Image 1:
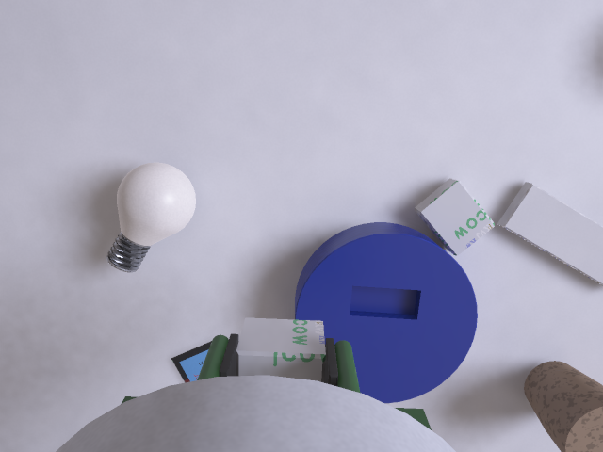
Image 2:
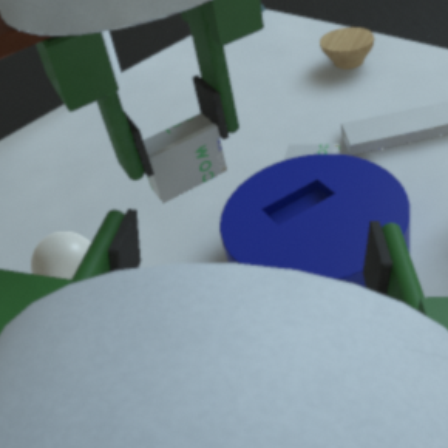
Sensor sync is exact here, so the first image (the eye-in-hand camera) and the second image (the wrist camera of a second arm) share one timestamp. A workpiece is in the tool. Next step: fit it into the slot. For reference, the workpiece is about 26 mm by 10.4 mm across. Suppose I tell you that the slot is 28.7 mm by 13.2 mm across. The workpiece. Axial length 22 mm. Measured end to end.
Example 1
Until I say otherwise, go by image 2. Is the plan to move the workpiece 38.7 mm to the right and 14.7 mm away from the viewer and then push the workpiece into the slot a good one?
No. Tilt the workpiece's tail end 4° away from the viewer, pivoting on its leading end. Then make that move, and guide it straight in.
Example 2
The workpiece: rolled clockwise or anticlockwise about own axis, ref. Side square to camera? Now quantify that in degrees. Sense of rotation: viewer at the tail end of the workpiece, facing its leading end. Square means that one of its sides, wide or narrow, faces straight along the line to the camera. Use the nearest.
17° anticlockwise
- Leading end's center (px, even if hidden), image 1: (283, 331)
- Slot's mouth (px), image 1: (385, 303)
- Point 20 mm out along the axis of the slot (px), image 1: (395, 323)
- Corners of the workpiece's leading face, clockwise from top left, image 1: (248, 318), (320, 321), (318, 344), (248, 341)
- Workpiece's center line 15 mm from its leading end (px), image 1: (281, 356)
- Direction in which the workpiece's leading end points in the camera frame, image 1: [0.00, -0.28, 0.96]
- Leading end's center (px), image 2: (189, 181)
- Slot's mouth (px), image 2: (298, 201)
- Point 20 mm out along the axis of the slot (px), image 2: (292, 163)
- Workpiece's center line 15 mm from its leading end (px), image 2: (180, 148)
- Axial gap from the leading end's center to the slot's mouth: 33.7 mm
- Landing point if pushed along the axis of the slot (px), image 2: (210, 247)
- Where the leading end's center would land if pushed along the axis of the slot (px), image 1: (286, 295)
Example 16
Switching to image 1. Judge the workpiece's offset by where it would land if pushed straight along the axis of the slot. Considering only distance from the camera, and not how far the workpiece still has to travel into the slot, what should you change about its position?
Move it farther from the camera
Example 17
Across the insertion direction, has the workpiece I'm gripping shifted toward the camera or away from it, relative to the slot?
It has shifted toward the camera.
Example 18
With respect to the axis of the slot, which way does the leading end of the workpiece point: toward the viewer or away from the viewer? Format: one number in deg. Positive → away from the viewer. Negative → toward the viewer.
-3
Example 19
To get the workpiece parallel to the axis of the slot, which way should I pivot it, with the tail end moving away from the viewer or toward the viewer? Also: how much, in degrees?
3° toward
